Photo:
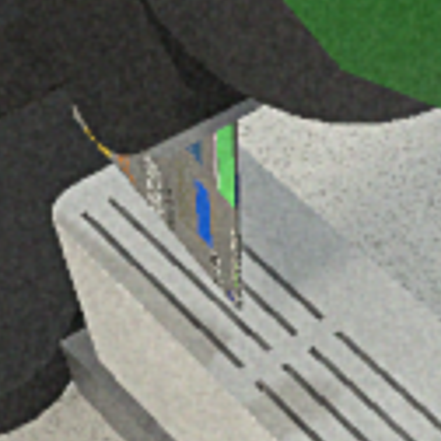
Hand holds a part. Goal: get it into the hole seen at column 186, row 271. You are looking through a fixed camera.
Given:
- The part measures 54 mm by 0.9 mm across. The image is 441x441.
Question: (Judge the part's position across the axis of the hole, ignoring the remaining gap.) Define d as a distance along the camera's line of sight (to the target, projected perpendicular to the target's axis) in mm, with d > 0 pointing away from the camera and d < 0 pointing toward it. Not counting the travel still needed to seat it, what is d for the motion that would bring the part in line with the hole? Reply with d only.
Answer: -5.8
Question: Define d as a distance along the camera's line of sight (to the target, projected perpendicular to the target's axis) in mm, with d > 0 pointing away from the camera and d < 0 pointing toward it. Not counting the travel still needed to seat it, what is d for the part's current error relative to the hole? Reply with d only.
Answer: 5.8
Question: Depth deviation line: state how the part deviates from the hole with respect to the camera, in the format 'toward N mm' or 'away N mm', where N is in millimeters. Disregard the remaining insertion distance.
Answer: away 5.8 mm
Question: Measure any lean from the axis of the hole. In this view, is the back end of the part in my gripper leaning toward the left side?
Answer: No
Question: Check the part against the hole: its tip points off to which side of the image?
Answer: Left
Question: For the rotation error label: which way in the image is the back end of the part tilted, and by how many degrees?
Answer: Right, 5°
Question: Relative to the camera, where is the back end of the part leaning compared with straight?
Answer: Toward the camera
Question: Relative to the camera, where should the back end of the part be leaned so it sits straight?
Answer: Away from the camera
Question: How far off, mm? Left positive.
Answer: 2.6 mm
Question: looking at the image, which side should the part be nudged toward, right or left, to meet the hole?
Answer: right
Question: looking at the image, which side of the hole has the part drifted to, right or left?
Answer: left
